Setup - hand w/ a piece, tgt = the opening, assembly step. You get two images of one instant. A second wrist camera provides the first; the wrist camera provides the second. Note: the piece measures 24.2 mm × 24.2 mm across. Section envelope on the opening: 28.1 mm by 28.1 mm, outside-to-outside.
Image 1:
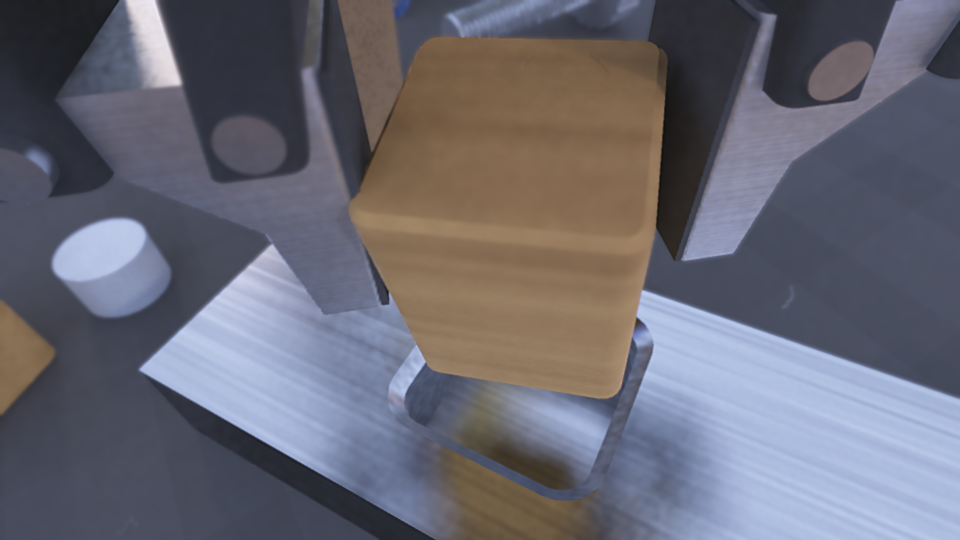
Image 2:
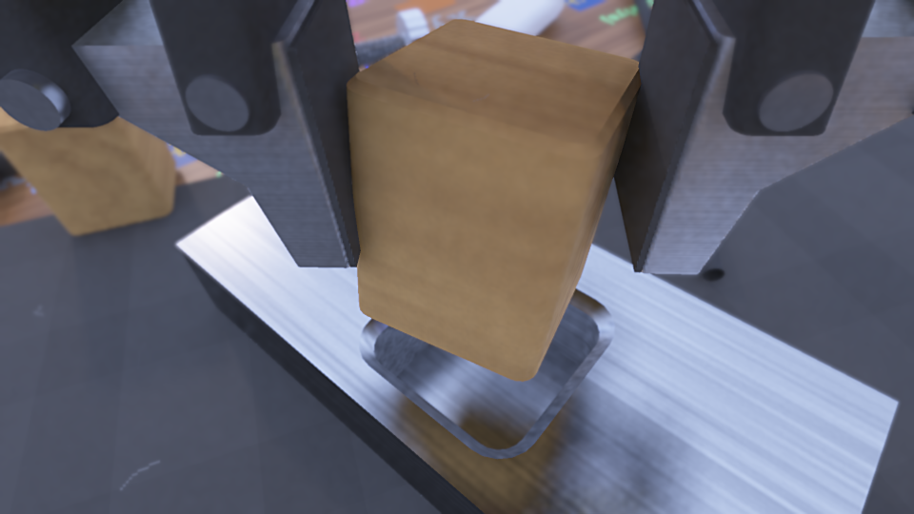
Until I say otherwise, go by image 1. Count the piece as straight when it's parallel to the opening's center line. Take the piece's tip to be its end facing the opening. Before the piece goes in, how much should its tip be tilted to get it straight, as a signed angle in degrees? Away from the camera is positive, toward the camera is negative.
-9°
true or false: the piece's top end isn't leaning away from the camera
true
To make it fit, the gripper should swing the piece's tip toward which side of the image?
Left
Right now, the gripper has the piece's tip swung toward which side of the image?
Right
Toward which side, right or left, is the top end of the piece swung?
left
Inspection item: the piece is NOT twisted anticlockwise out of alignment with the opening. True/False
False
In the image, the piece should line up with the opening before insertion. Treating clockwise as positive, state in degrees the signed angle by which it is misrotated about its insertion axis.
-14°
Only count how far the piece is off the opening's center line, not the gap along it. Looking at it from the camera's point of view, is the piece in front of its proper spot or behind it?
behind
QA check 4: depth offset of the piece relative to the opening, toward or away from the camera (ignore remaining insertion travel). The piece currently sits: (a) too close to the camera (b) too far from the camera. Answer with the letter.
b
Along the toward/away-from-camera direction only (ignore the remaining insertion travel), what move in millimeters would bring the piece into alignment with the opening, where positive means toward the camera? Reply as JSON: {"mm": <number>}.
{"mm": 2.0}
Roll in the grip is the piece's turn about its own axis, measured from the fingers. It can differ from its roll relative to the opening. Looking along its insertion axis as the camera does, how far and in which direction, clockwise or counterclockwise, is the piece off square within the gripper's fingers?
It's 22° clockwise off square in the fingers.
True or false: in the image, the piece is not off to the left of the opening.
True
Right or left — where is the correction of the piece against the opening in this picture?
Left
